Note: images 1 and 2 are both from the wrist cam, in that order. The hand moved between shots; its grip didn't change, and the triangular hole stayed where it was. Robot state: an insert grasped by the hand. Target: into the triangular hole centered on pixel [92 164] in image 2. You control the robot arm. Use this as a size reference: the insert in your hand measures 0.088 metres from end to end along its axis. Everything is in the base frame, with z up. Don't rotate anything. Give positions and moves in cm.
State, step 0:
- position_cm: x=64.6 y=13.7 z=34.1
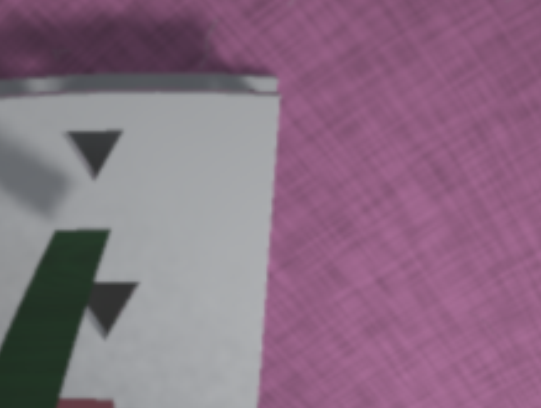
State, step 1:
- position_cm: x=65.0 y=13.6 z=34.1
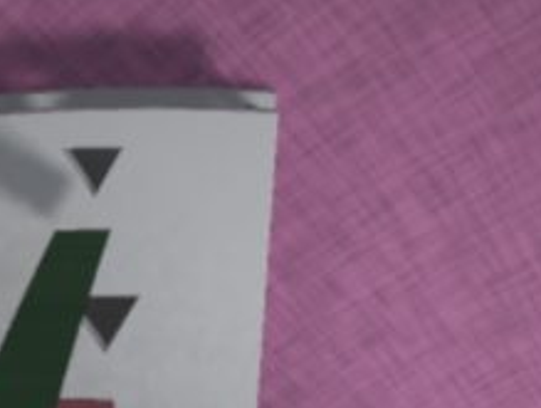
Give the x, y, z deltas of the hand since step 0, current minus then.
x=0.4 y=-0.1 z=0.0
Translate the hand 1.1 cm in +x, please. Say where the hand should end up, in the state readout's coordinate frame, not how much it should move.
x=66.1 y=13.6 z=34.1
